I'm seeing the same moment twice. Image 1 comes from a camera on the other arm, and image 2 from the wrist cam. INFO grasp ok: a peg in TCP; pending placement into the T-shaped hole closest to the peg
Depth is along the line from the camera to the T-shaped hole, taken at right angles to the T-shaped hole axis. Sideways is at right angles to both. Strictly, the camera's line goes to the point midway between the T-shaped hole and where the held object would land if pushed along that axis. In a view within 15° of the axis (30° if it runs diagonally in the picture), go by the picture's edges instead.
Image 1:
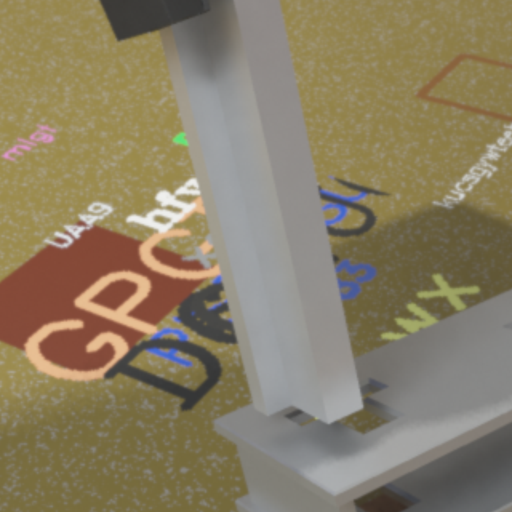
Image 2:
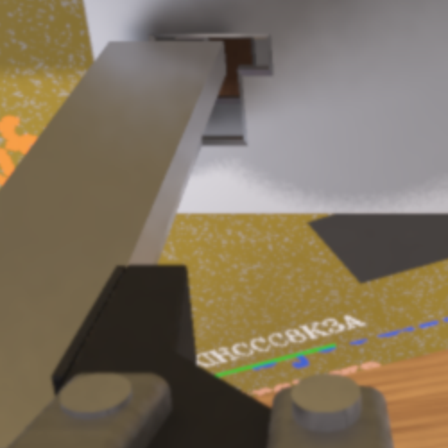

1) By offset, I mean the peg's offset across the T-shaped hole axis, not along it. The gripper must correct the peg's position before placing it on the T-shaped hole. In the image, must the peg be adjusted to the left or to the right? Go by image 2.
To the right
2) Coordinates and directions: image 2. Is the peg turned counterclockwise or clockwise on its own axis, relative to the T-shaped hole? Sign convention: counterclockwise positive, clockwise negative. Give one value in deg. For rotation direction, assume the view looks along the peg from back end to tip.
0.0
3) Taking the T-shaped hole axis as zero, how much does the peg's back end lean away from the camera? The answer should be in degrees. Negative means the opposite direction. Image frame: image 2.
0.0
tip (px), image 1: [319, 402]
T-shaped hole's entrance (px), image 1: [354, 409]
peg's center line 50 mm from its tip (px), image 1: [258, 129]
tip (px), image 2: [173, 94]
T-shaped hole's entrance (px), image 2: [215, 91]
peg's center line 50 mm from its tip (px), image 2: [91, 260]
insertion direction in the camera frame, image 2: [0.00, -0.55, 0.83]
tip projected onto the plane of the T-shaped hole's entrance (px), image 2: [177, 85]
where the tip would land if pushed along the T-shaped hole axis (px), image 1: [323, 421]
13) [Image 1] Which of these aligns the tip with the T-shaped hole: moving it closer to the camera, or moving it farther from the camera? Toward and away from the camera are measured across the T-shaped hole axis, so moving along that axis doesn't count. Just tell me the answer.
farther
